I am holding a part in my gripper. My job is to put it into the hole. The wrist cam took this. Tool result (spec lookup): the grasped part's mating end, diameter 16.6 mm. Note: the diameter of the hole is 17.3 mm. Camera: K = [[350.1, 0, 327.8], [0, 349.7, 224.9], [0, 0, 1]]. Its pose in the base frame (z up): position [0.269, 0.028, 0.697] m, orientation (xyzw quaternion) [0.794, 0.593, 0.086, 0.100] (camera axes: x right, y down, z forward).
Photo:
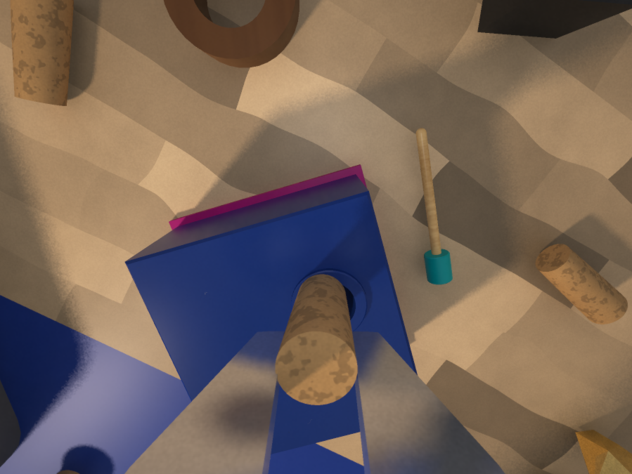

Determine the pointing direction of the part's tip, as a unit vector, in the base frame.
[0.06, 0.02, -1.00]

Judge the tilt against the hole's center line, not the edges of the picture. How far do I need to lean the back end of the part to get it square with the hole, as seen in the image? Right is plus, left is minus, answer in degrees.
2°

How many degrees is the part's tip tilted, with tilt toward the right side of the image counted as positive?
2°

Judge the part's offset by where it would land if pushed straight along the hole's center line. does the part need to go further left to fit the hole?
no

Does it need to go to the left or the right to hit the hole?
right

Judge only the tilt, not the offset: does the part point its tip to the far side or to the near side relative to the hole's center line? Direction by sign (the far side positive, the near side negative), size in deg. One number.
3

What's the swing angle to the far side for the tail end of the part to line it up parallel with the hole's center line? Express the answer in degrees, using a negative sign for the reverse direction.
3

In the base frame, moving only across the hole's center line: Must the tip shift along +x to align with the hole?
Yes

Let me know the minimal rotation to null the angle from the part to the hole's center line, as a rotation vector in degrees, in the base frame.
[-1, 4, 0]

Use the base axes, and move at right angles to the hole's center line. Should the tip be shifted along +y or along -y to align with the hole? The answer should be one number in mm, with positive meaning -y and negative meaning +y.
-1

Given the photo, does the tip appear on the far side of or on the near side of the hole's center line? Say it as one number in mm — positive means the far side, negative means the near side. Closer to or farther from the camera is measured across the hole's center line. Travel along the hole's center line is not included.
-4

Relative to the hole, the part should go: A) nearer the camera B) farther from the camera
B
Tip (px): (321, 297)
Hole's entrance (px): (329, 306)
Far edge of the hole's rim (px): (329, 330)
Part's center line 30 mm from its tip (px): (317, 348)
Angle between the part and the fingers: 10 degrees
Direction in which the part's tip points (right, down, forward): [0.01, -0.21, 0.98]

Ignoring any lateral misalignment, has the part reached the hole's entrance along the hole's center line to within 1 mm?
Yes
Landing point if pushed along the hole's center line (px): (321, 296)
